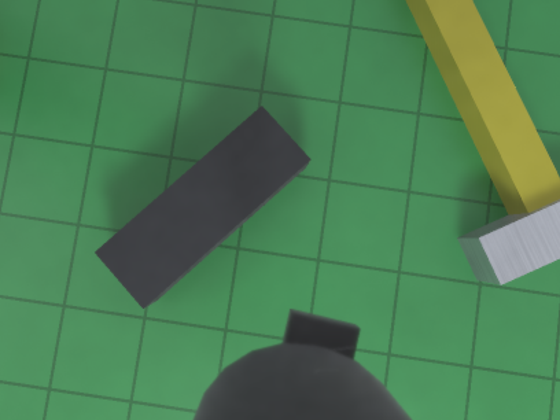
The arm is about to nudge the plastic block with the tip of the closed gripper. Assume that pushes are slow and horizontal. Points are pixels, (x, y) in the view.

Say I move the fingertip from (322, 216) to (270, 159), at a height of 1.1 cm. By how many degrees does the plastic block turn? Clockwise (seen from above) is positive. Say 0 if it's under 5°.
-18
